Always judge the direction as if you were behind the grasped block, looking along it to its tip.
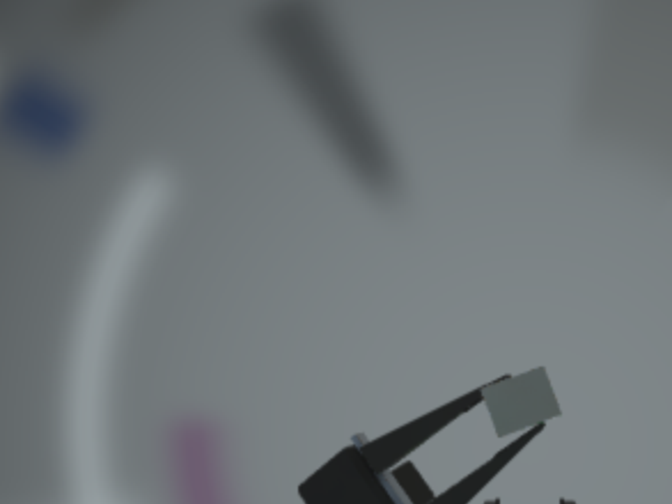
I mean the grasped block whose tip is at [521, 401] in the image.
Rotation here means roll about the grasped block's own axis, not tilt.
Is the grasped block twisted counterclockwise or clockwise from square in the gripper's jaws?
Counterclockwise
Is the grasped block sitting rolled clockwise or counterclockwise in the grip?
Counterclockwise
